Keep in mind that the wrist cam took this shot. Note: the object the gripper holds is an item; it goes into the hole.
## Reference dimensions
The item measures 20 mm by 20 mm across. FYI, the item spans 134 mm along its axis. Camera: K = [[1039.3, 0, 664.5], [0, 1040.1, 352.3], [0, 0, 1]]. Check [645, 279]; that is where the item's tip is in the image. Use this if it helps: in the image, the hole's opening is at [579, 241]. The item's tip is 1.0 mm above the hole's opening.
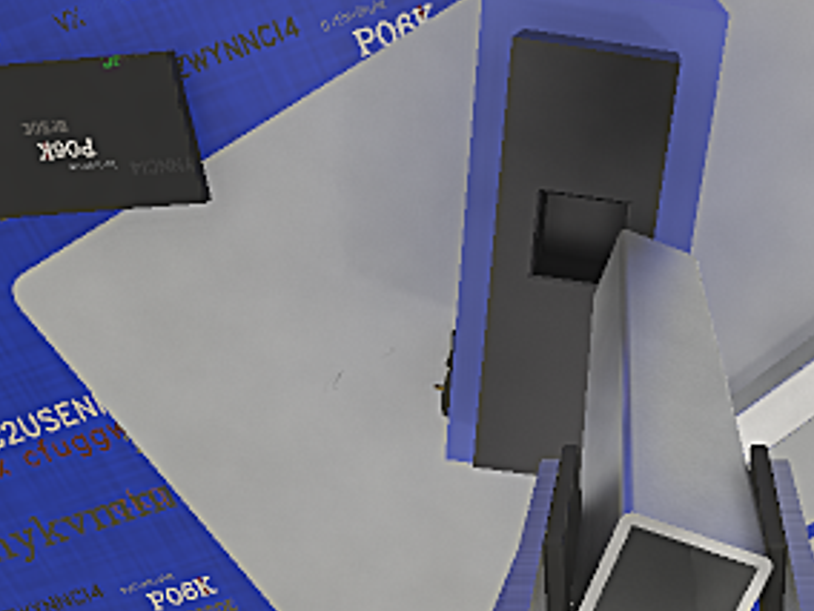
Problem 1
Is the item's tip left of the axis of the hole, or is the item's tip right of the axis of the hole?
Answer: Right
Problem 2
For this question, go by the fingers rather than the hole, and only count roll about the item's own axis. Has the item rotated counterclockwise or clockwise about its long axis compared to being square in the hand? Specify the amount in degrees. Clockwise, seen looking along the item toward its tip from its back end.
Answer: 23 degrees clockwise
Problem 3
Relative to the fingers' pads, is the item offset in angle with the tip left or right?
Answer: Left
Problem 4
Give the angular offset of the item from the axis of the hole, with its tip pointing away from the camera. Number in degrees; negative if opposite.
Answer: 1
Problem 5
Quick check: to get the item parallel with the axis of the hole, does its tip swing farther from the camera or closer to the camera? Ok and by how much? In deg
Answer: 1 degree closer
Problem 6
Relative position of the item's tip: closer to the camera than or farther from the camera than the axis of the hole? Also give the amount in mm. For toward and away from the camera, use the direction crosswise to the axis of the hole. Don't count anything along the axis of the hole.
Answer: 6.6 mm farther
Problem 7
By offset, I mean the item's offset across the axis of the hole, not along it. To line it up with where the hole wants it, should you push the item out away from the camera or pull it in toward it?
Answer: Pull in
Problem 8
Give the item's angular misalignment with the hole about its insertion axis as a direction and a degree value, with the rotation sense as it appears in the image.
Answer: clockwise 14 deg
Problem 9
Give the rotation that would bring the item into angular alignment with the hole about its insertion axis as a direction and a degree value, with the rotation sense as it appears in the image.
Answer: anticlockwise 14 deg
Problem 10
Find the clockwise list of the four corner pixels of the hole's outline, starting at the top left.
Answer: [541, 192], [628, 205], [616, 287], [532, 275]
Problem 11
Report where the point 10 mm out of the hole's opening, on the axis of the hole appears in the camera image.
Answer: [576, 252]
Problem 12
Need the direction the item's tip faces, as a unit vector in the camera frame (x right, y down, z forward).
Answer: [-0.04, -0.36, 0.93]
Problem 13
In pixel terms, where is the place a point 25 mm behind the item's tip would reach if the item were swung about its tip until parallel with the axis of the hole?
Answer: [643, 314]
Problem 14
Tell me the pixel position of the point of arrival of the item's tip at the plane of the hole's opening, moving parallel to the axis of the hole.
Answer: [645, 278]
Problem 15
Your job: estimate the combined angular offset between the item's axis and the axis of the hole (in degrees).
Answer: 2
